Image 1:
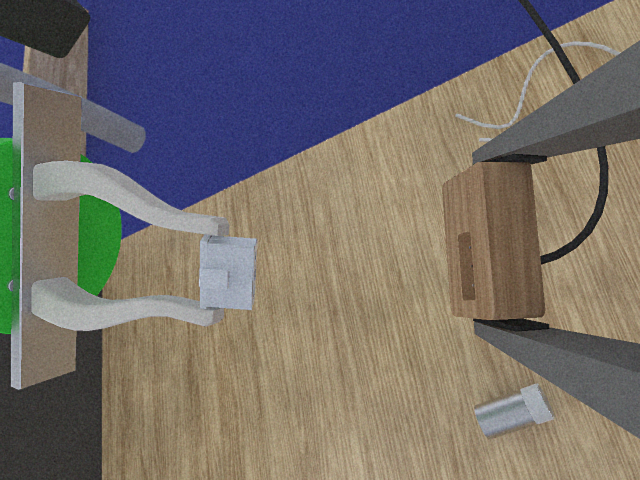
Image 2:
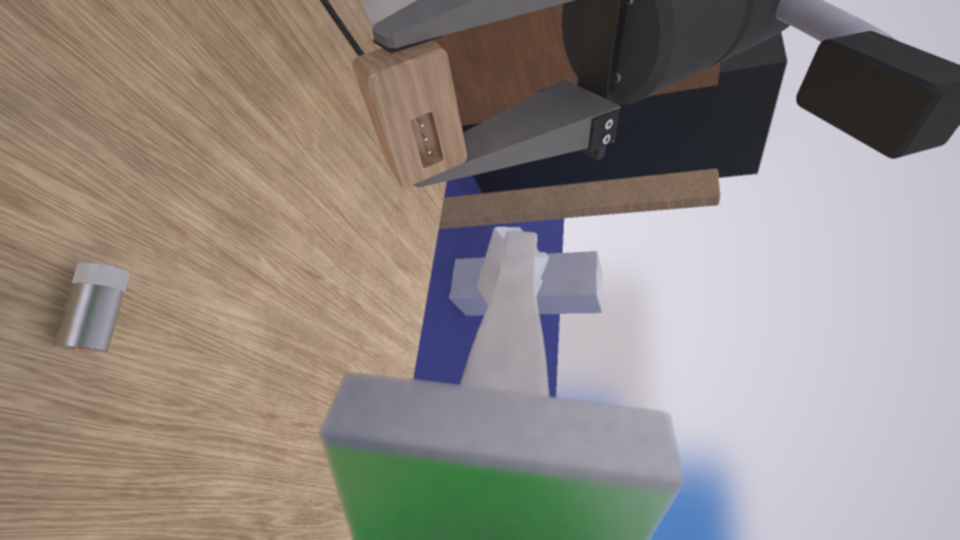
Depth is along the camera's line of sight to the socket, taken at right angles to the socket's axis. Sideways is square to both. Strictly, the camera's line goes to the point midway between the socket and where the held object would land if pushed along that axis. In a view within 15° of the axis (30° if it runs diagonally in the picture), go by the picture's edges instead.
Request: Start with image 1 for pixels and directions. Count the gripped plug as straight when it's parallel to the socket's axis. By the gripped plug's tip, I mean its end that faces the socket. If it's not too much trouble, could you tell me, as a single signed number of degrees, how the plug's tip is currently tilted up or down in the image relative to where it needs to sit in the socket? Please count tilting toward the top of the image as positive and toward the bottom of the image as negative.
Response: -6.2°
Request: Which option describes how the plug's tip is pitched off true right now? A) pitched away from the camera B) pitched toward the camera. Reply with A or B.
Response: B
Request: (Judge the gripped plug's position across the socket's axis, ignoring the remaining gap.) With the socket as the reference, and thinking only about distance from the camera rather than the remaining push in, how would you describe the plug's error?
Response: Further from the camera than the target
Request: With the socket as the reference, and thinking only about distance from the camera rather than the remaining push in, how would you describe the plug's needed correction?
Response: Closer to the camera
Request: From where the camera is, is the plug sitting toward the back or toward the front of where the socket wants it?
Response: back
